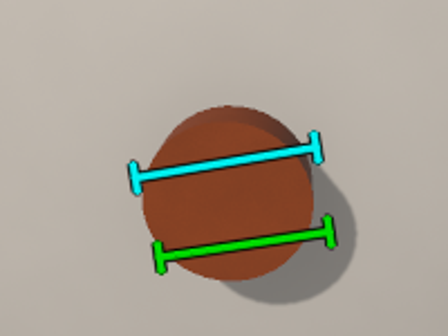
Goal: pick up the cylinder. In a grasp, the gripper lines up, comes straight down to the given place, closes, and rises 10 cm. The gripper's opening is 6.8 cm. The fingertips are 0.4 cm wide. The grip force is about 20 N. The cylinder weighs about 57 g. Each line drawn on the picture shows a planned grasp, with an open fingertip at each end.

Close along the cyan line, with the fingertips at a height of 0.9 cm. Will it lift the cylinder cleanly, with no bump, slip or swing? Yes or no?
Yes
